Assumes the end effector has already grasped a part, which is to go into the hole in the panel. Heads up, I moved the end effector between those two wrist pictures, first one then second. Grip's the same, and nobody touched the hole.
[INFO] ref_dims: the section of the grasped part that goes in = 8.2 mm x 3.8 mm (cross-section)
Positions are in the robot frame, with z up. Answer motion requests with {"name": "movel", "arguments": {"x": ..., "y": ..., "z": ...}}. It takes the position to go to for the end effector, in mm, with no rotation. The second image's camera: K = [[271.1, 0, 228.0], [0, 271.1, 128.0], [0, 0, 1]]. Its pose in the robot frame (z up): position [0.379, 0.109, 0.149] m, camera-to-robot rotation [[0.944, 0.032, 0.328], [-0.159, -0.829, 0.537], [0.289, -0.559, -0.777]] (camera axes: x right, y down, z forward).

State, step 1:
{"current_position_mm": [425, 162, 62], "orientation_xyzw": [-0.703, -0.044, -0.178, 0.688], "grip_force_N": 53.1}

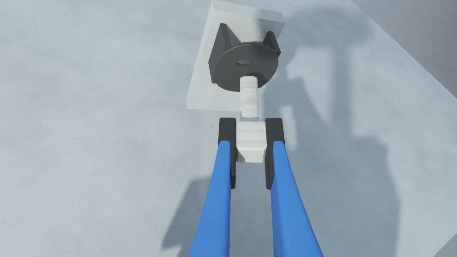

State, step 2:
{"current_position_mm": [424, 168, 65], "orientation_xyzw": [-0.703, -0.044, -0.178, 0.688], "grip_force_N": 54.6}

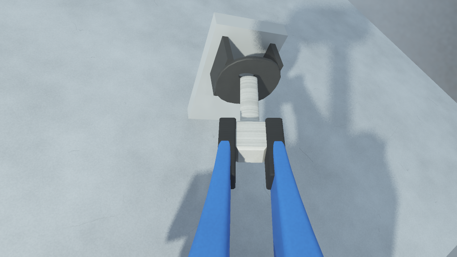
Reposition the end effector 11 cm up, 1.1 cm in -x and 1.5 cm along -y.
{"name": "movel", "arguments": {"x": 413, "y": 153, "z": 175}}
